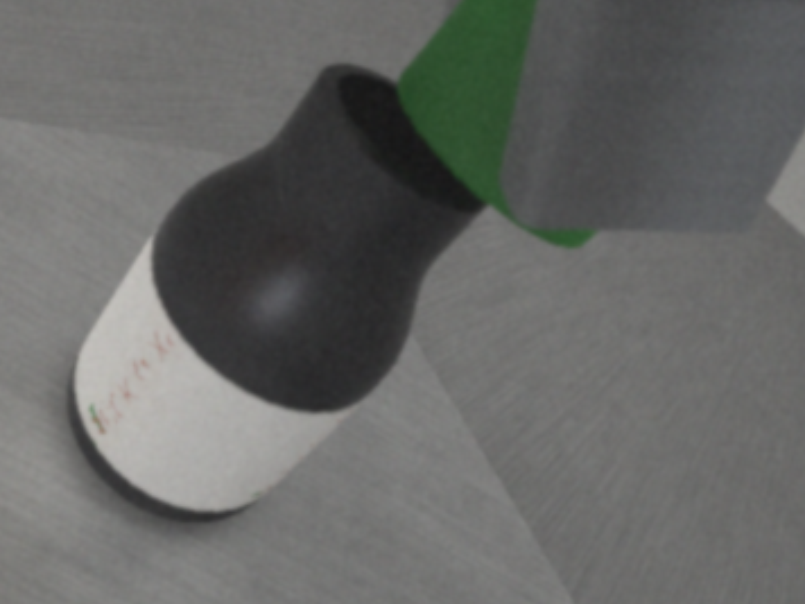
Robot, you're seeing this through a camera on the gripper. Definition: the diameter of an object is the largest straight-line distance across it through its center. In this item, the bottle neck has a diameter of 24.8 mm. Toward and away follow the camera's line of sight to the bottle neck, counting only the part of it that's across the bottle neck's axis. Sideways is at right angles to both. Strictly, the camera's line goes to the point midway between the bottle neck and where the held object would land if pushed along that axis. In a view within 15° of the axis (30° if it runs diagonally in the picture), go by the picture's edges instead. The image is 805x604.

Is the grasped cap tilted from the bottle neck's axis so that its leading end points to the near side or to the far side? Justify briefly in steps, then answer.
Leading end at [492, 157]
10 mm back along its center line: [553, 93]
If it were straight, that would be at [551, 92]
The difference has a component of 0.7 px to the far side
At about 1.86 px/mm, that's 0.7 / 1.86 = 0.4 mm
Its top leans asin(0.4 / 10) = 2° that way, so its leading end points to the near side
Final answer: near side

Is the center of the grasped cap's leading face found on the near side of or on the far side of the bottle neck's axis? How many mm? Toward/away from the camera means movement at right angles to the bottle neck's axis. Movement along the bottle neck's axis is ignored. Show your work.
Leading end at [492, 157], bottle neck at [410, 131]
Gap along the axis ≈ 2.2 mm
Pushed straight on, it lands at [479, 170]
Its miss has a component of 15.6 px to the far side
Scale that way ≈ 2.88 px/mm
Offset = 15.6 / 2.88 = 5.4 mm
Final answer: 5.4 mm to the far side

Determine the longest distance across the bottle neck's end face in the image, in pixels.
206

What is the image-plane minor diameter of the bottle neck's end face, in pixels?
73

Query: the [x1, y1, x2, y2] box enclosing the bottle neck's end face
[324, 63, 490, 206]

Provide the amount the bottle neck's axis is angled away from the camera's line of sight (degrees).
70

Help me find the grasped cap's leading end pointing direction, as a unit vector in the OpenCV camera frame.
[-0.58, 0.66, 0.48]
